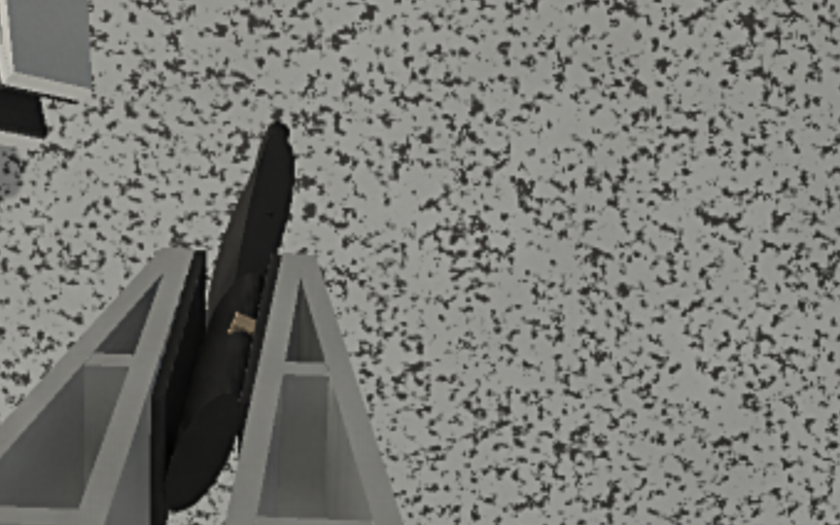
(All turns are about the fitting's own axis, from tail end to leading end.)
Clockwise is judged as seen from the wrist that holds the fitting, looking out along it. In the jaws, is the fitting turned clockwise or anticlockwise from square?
clockwise

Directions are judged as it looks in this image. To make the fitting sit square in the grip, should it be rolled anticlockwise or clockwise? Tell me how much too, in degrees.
22.5 degrees anticlockwise

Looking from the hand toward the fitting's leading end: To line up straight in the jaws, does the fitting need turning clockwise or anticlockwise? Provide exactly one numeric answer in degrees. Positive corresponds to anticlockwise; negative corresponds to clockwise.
22.5

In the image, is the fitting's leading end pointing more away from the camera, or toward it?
away

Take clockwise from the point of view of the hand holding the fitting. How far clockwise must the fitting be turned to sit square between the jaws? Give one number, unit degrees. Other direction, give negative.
-22.5
